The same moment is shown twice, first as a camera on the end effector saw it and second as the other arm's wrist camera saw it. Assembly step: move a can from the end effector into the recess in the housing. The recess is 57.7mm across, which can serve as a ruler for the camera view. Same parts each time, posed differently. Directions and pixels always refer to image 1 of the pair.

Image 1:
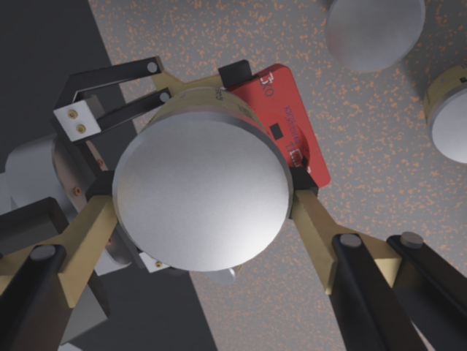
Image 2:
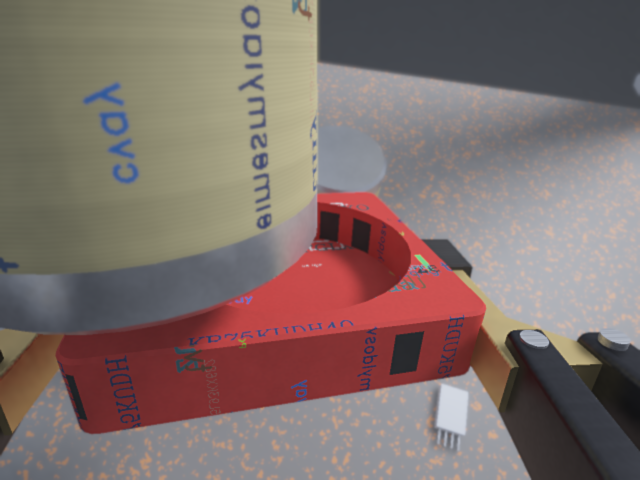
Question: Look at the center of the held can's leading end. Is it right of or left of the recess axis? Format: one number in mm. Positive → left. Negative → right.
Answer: 26.0
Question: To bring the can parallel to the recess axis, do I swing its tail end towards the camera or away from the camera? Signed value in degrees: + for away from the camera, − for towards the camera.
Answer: 2
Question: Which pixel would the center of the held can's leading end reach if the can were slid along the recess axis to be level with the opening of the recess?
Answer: (207, 136)

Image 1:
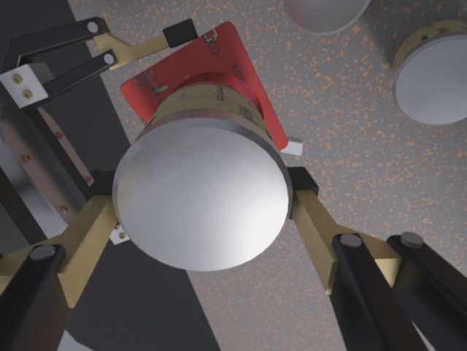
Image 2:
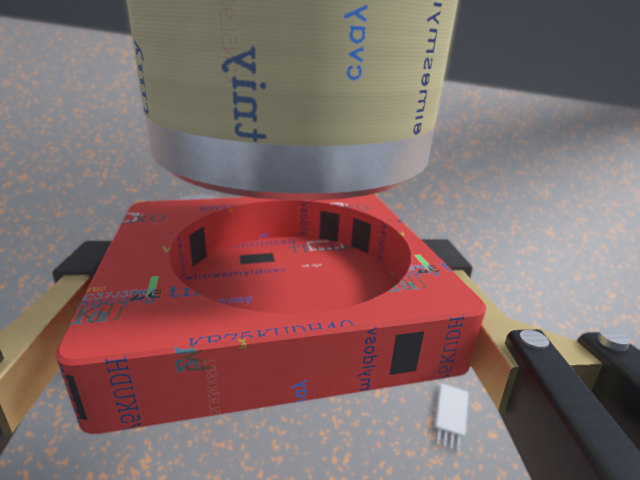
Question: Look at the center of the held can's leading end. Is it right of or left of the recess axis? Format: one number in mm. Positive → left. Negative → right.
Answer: 2.8
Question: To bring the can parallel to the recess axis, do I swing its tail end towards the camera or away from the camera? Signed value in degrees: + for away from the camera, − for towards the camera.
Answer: -1
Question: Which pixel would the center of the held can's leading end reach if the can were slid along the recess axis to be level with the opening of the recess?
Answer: (209, 126)

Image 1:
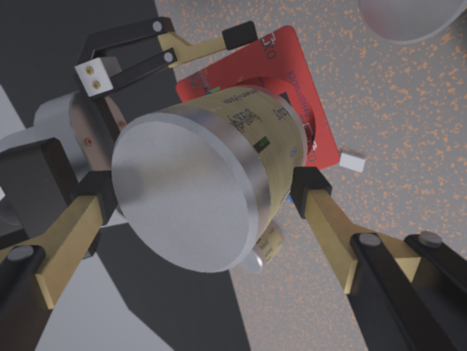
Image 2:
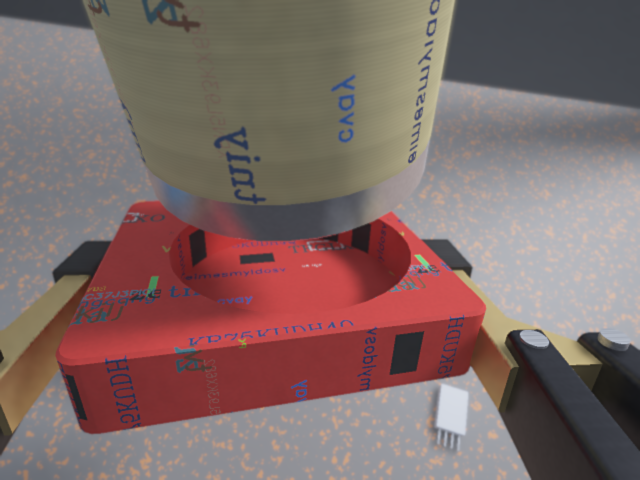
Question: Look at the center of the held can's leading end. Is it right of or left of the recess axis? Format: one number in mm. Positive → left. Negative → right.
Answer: 3.2
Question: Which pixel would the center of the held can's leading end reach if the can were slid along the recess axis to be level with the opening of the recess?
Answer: (255, 131)

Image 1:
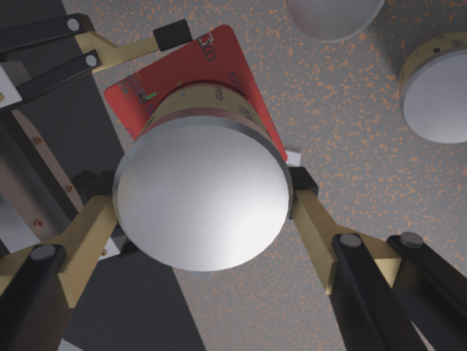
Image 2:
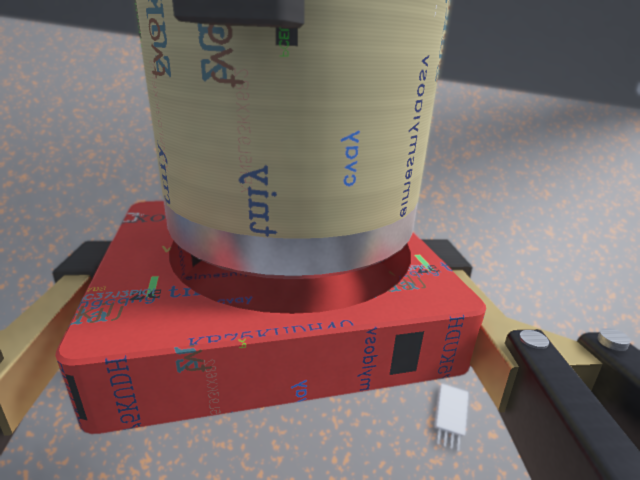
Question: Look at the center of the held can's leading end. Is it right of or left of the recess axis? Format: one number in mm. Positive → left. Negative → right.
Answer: 0.0
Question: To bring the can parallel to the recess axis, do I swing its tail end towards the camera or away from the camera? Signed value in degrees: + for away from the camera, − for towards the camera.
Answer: 0
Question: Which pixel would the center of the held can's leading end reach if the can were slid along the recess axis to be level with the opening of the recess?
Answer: (207, 137)

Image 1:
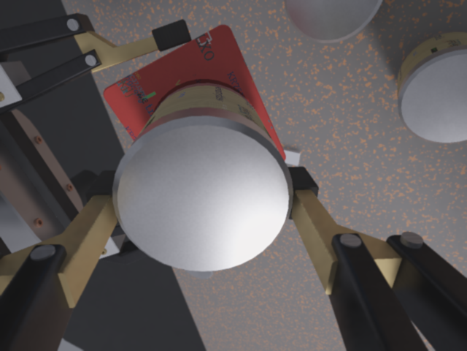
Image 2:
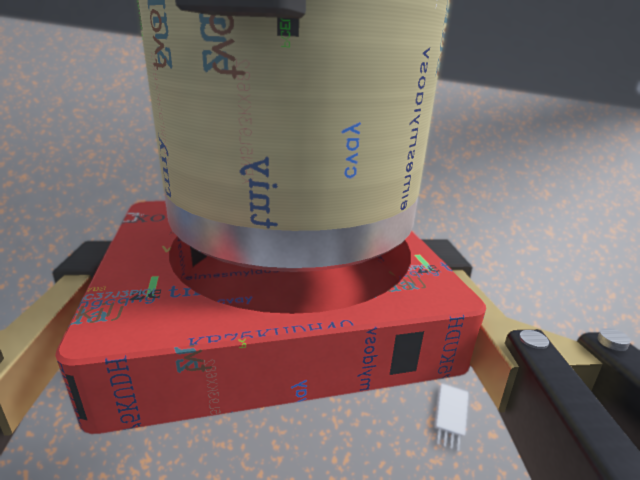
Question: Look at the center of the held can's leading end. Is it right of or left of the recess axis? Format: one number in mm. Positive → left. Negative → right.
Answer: -0.7
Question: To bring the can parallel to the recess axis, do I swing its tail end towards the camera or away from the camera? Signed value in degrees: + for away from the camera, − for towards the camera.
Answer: 0
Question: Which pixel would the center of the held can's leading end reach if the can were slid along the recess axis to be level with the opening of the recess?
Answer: (207, 136)
